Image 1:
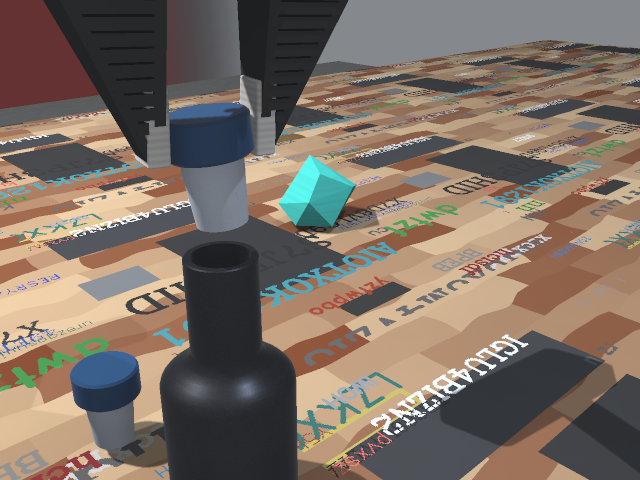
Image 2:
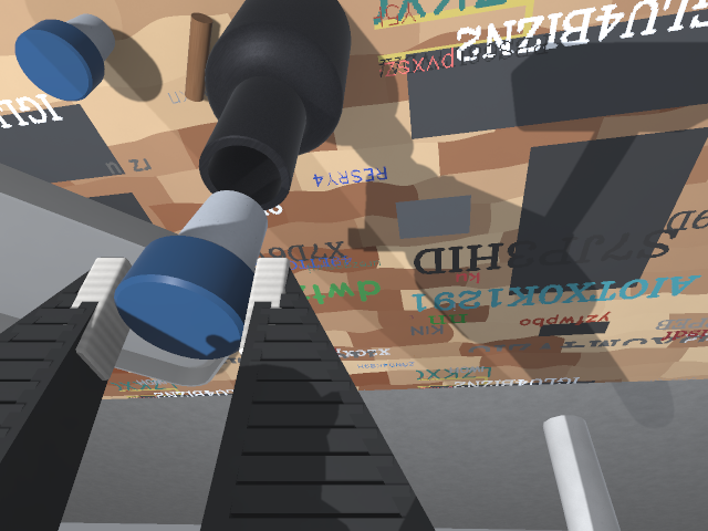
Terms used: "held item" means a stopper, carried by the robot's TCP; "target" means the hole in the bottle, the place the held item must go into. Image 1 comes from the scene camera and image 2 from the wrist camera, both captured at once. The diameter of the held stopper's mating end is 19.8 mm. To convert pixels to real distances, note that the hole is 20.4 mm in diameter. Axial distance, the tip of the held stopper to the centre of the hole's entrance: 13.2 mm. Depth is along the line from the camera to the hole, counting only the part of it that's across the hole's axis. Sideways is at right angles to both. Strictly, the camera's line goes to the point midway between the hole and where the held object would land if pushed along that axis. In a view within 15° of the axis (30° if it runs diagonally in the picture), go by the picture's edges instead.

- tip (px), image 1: [222, 221]
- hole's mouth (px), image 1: [220, 255]
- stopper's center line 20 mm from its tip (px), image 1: [212, 162]
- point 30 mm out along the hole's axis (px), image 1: [215, 169]
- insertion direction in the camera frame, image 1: [0.00, 0.92, 0.39]
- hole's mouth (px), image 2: [245, 177]
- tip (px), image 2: [236, 217]
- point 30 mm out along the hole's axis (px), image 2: [217, 253]
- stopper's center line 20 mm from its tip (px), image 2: [208, 270]
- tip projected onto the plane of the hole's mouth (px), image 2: [247, 186]
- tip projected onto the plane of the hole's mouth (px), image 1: [224, 258]

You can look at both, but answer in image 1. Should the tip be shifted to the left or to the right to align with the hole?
left

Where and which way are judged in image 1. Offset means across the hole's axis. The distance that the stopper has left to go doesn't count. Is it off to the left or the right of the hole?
right

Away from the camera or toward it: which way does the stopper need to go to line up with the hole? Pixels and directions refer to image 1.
away

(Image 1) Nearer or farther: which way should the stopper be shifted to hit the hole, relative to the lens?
Farther
